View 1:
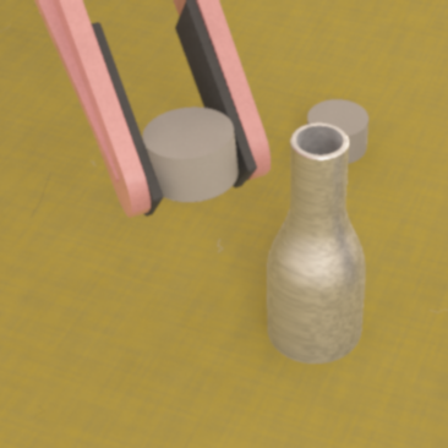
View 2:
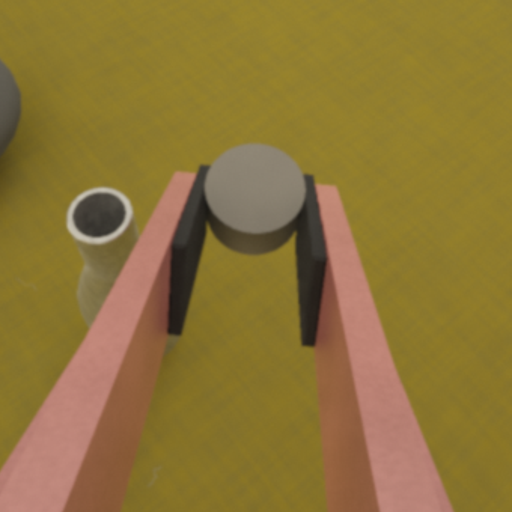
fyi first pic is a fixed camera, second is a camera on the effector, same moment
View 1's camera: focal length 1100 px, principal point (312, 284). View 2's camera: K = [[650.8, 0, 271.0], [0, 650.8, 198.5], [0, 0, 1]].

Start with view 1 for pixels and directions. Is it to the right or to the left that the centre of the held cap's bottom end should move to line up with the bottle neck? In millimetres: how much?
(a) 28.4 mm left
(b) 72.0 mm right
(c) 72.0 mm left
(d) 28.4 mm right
d
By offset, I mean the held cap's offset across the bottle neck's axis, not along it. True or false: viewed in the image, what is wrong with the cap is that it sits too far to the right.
False
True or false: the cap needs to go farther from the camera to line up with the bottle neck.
True
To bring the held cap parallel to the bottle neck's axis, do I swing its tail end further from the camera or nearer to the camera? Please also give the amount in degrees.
4° nearer
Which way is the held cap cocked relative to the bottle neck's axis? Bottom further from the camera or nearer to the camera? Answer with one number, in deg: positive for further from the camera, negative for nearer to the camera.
-4
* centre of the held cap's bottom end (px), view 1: (194, 176)
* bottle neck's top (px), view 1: (319, 140)
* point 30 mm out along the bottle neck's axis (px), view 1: (323, 27)
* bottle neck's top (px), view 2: (99, 214)
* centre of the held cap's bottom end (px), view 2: (253, 212)
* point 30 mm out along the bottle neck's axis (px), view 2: (66, 126)
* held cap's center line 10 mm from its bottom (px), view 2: (255, 190)
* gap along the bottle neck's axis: 2.0 mm
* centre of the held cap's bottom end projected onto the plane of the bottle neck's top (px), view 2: (252, 217)
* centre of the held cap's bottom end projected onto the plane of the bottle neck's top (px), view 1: (194, 183)
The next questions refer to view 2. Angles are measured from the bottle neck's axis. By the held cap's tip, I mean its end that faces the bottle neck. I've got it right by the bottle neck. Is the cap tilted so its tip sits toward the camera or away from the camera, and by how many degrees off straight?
Tip away from the camera, 5°
